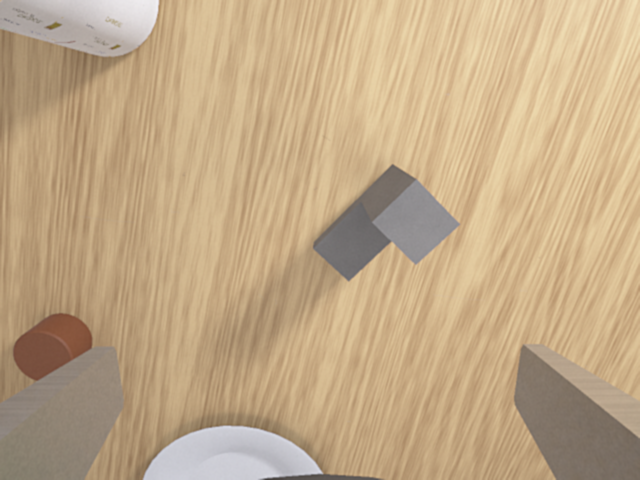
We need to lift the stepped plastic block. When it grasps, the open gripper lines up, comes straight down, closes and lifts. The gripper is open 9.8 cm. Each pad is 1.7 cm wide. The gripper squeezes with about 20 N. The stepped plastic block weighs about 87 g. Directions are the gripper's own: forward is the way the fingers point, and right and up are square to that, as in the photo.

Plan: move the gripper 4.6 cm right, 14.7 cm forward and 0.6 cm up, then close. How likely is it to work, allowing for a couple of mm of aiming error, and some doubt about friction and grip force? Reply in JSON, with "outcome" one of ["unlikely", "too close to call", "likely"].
{"outcome": "likely"}
